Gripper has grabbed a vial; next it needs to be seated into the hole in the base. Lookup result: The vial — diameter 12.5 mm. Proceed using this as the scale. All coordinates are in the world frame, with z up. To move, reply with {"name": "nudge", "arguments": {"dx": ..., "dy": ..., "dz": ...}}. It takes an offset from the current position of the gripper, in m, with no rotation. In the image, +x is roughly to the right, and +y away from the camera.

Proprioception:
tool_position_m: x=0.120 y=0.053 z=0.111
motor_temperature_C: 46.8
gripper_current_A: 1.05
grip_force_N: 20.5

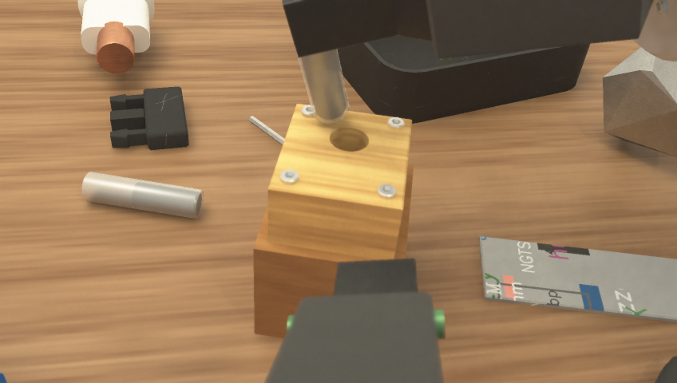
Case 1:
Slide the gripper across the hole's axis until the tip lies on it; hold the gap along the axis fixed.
{"name": "nudge", "arguments": {"dx": 0.006, "dy": -0.009, "dz": 0.000}}
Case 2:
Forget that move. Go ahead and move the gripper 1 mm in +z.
{"name": "nudge", "arguments": {"dx": 0.000, "dy": 0.000, "dz": 0.001}}
